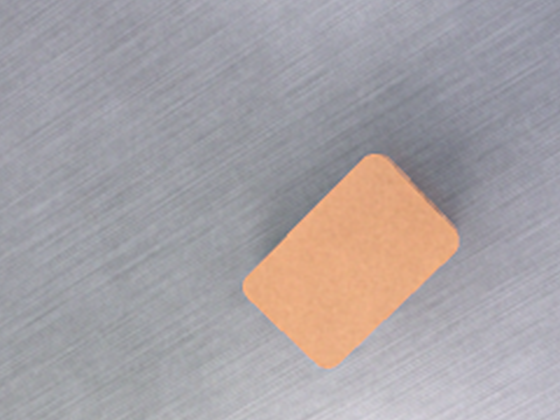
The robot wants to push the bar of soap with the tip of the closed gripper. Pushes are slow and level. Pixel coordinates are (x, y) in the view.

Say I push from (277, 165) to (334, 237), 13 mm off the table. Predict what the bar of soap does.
It slides along with almost no turn.

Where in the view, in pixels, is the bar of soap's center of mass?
(353, 260)

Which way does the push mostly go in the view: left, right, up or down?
down
